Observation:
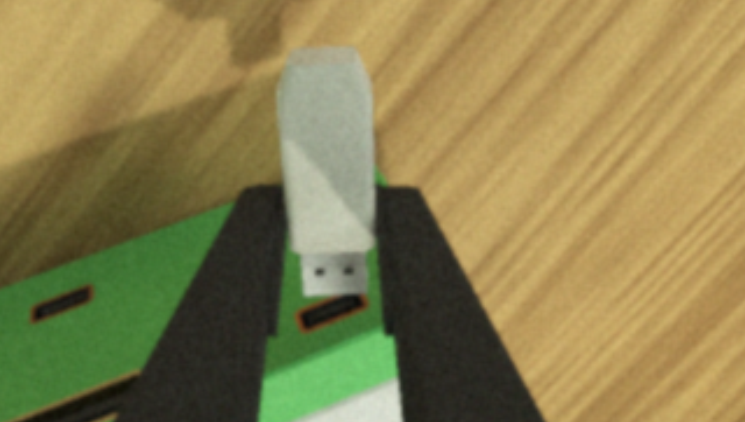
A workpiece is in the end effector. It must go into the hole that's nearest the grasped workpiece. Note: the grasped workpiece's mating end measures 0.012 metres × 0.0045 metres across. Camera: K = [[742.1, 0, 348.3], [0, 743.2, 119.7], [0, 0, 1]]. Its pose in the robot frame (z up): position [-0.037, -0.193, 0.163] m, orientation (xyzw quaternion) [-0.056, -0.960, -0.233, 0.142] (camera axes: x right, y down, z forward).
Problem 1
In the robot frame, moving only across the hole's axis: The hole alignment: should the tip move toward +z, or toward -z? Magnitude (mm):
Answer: -z, 3 mm
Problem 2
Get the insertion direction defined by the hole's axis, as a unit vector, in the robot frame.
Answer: [-0.19, 0.98, 0.00]
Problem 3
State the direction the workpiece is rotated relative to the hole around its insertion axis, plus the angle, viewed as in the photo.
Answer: clockwise, 16°
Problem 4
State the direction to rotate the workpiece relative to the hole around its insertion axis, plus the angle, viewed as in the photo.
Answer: counterclockwise, 16°
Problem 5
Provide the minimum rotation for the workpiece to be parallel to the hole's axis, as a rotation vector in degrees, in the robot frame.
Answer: [1, 0, 11]
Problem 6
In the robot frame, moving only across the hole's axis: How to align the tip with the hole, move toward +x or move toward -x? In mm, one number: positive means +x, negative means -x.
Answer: 2
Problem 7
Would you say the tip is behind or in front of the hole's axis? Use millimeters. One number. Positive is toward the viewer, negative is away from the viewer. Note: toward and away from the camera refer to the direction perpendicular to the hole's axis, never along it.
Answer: 2
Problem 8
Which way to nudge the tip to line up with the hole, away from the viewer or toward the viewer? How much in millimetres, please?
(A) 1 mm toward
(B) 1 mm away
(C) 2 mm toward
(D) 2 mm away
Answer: D
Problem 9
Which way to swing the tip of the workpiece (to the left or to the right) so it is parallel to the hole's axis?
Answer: right
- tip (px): (335, 287)
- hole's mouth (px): (331, 309)
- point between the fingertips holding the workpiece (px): (331, 194)
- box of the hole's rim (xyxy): [298, 289, 365, 331]
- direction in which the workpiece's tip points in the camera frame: [0.03, 0.88, 0.47]
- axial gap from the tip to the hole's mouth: 7 mm
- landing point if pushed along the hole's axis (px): (344, 314)
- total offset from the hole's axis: 3 mm
